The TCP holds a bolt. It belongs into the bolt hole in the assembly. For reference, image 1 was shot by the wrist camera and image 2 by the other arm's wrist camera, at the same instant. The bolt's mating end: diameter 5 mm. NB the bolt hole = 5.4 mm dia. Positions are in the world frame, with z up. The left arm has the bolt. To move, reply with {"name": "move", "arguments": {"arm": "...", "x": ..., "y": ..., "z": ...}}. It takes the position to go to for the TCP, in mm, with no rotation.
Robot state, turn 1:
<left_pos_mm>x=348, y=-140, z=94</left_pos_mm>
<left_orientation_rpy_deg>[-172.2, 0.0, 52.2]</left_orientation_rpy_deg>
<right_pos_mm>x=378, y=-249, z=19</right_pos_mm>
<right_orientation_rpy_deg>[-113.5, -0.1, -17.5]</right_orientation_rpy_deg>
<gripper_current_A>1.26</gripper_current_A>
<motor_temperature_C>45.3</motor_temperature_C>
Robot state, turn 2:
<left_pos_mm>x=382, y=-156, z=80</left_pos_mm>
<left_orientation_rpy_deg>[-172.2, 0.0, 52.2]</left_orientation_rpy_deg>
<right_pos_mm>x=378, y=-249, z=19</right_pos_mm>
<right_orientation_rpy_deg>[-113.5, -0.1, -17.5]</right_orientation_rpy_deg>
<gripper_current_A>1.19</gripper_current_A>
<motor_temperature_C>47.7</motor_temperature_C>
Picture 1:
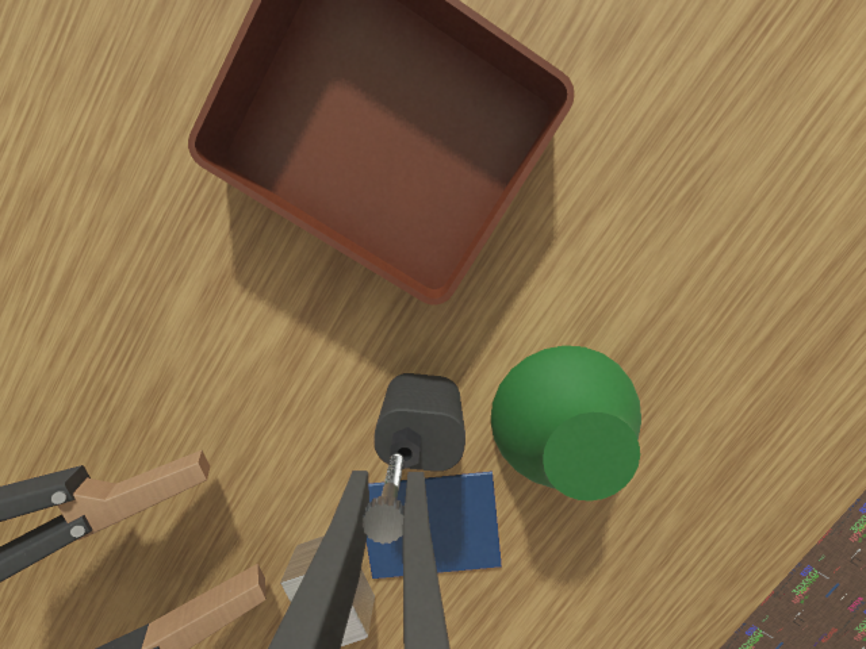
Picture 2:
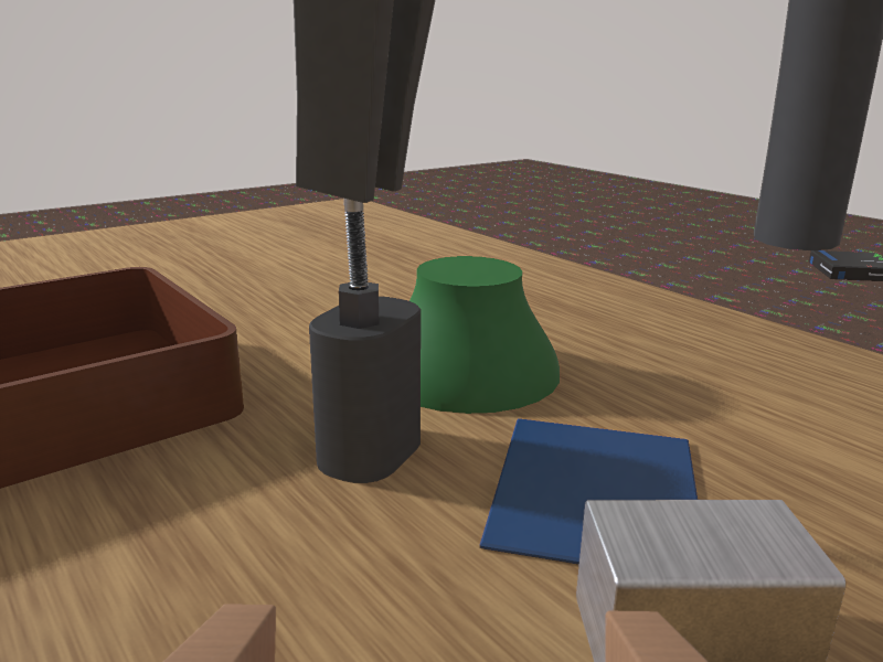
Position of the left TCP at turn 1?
x=348, y=-140, z=94
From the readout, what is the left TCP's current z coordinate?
80
